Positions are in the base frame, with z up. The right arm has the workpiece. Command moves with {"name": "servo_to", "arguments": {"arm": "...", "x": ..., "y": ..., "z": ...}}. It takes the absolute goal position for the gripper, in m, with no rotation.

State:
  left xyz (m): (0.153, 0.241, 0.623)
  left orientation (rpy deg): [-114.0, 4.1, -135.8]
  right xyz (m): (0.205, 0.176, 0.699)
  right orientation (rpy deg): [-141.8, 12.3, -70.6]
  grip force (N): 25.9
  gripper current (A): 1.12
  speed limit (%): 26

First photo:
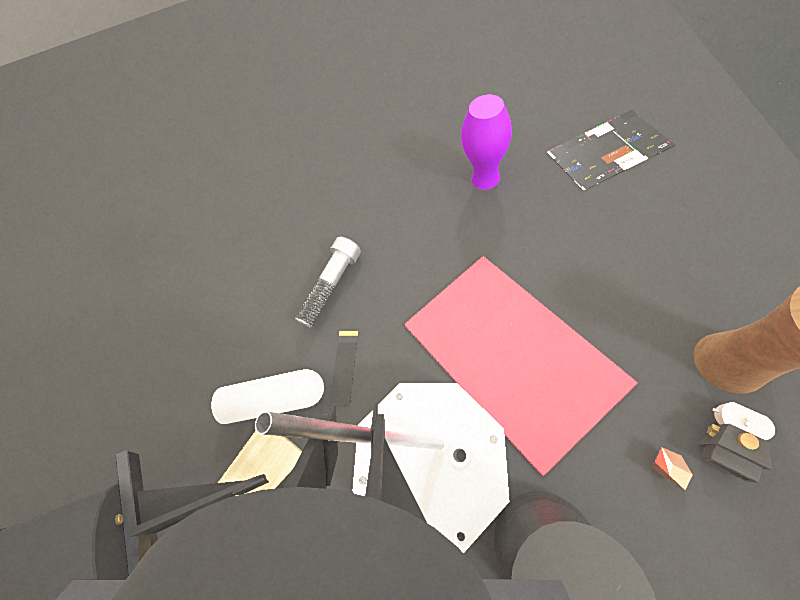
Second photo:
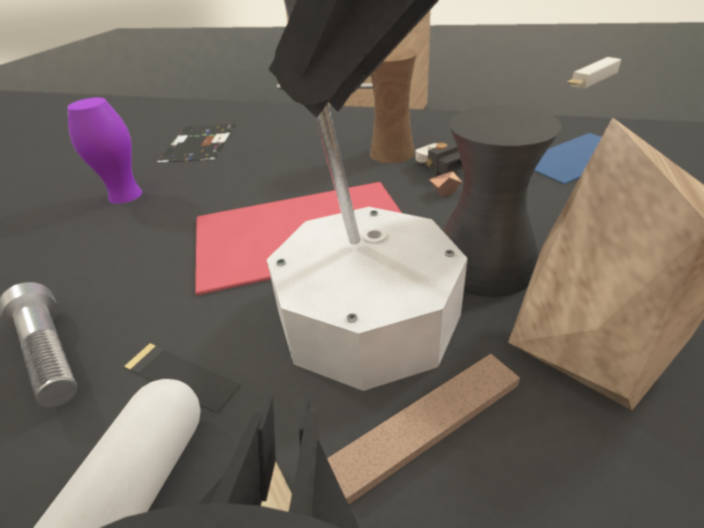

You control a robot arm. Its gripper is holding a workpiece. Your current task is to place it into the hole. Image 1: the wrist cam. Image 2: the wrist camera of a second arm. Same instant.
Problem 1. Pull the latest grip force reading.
25.9 N

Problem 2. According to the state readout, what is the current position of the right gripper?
(0.205, 0.176, 0.699)

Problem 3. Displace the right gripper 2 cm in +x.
{"name": "servo_to", "arguments": {"arm": "right", "x": 0.225, "y": 0.176, "z": 0.699}}
